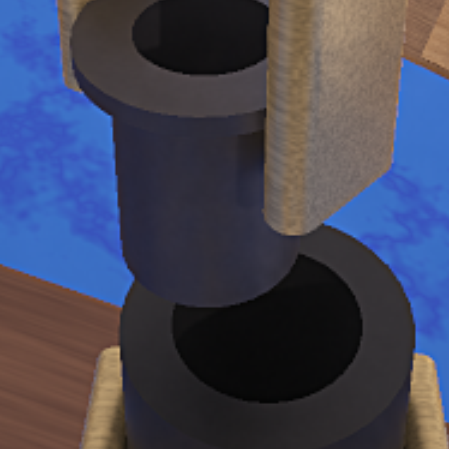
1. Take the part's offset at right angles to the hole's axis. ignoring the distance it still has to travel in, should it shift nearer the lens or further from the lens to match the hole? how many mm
nearer the lens, 1.7 mm
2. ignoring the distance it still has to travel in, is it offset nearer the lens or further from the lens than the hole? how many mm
further from the lens, 1.7 mm
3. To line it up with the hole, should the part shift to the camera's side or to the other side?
the camera's side
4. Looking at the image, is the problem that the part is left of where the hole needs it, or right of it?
It's left of it.
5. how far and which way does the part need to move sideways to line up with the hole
5.4 mm right
